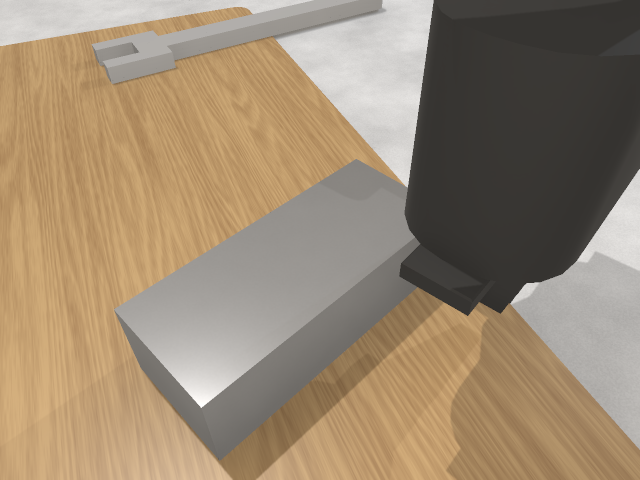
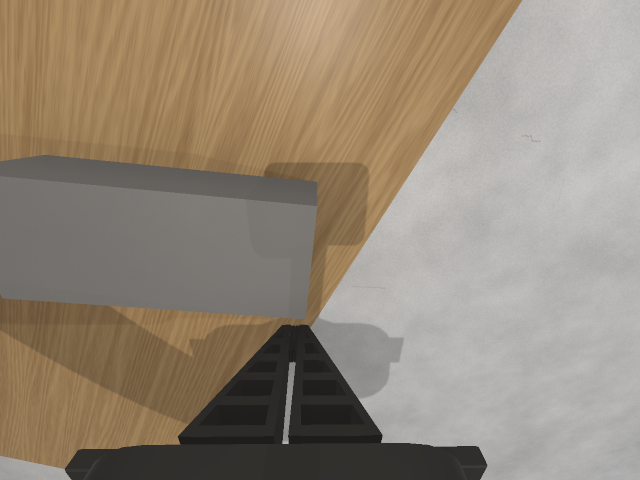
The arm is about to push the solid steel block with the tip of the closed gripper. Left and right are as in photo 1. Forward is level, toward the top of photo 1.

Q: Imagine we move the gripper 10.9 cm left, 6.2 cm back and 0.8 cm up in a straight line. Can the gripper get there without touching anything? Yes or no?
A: No
